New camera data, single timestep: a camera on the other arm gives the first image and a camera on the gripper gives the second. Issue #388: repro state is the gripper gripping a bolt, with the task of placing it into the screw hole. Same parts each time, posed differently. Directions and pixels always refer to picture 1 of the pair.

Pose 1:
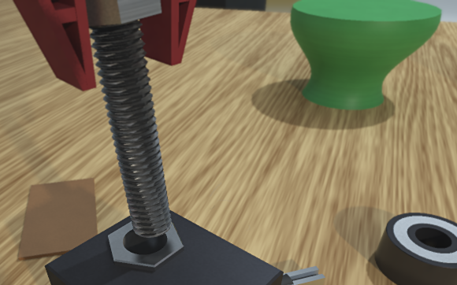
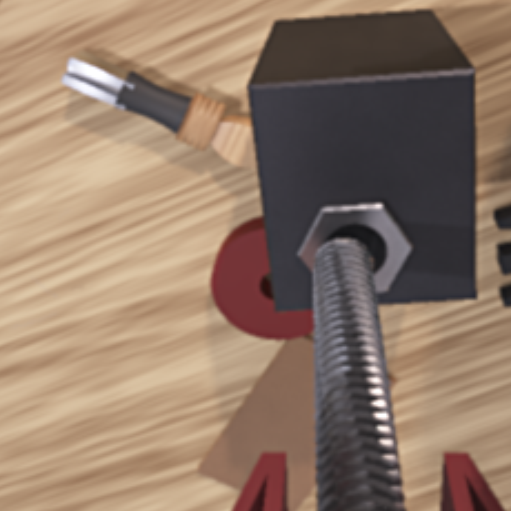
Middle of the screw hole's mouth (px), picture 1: [145, 239]
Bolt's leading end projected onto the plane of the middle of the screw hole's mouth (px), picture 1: [153, 236]

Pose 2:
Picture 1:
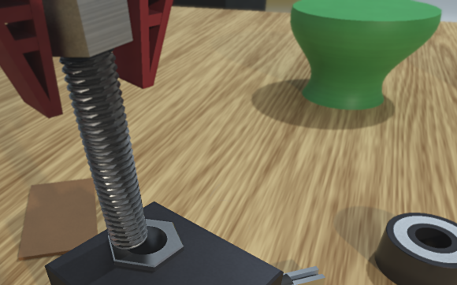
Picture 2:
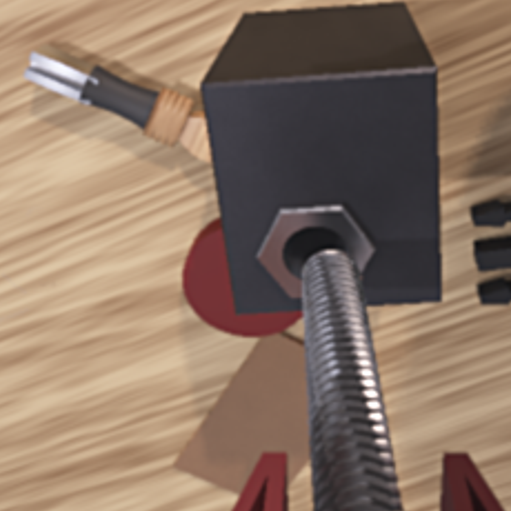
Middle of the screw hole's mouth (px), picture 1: [145, 239]
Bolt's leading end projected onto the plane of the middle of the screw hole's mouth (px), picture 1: [129, 238]

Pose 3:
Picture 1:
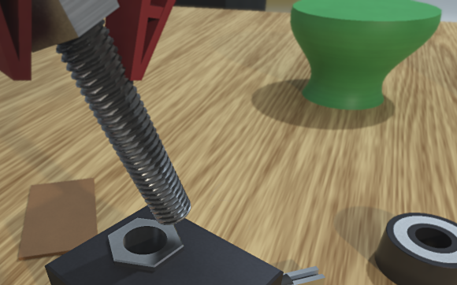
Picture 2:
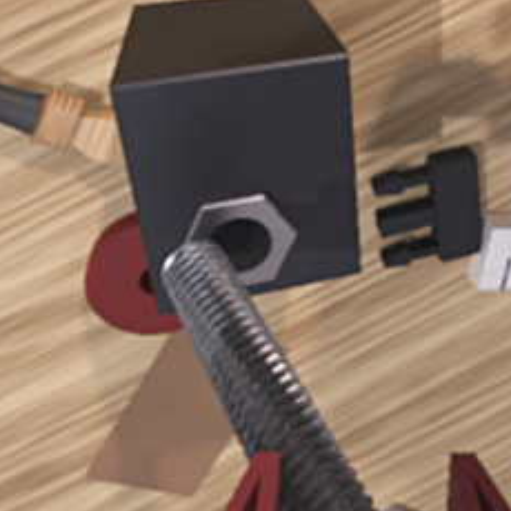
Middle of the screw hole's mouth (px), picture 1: [145, 239]
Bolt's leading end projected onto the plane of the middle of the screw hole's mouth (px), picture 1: [174, 230]

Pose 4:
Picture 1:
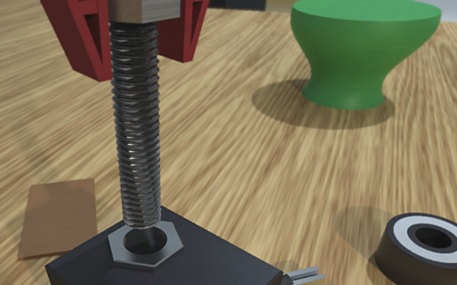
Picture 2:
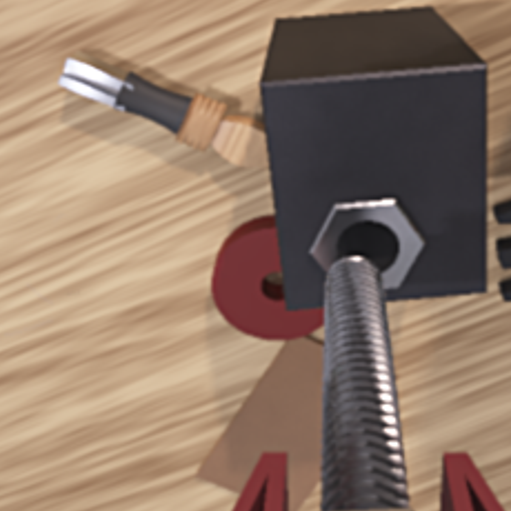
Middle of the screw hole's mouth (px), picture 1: [145, 239]
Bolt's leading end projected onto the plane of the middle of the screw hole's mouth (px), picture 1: [143, 228]

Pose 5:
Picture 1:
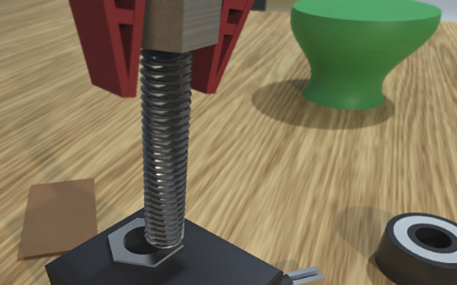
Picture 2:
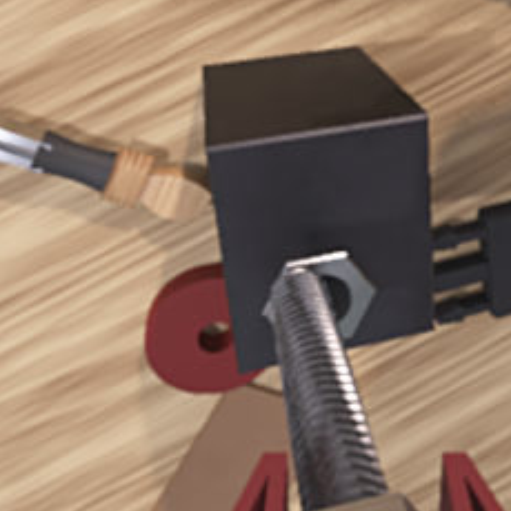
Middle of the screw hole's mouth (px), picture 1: [145, 239]
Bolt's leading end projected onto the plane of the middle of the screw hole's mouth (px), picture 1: [164, 237]
